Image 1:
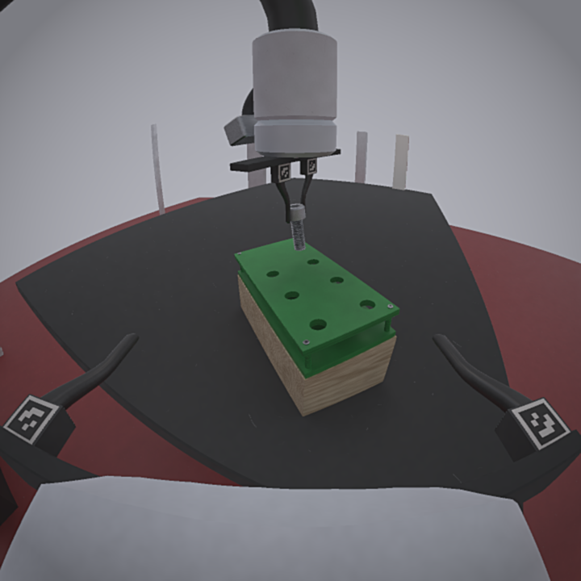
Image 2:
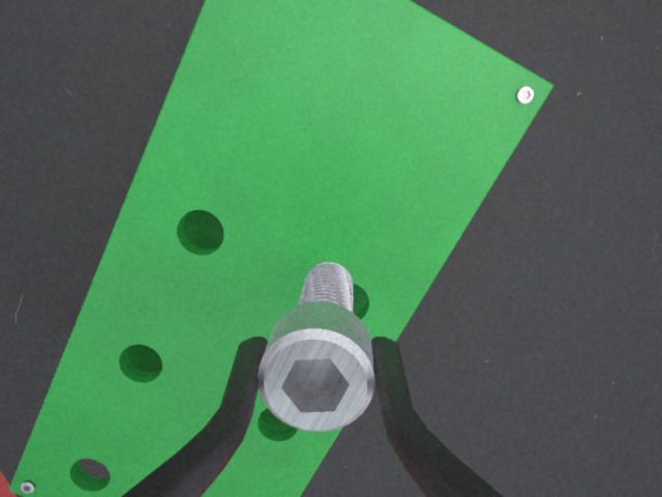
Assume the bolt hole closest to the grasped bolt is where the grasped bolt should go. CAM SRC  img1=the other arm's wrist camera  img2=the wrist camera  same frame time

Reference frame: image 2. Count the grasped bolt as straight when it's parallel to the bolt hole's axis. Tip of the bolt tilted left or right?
Right
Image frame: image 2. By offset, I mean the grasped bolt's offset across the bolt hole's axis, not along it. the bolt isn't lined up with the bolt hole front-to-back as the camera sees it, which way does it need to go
back, away from the camera
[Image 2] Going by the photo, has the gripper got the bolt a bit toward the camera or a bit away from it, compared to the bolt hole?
A bit toward the camera, 11.9 mm.
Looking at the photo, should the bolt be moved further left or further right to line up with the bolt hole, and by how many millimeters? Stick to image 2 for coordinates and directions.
Further right, 4.5 mm
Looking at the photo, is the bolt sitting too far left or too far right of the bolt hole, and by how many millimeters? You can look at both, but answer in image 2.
Too far left, 4.5 mm
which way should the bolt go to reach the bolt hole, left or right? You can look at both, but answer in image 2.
right
